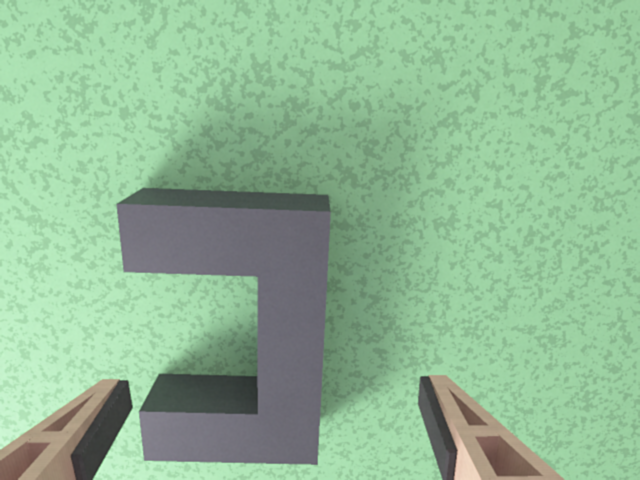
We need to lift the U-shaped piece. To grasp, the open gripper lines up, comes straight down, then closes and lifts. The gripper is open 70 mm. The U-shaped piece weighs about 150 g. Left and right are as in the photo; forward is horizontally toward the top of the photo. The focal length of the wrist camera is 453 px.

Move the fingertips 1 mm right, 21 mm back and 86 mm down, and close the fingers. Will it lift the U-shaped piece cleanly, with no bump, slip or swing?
Yes

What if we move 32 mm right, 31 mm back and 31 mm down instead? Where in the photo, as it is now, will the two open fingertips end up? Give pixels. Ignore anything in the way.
(276, 411) and (486, 408)

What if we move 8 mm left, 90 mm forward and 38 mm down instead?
(111, 7) and (381, 6)
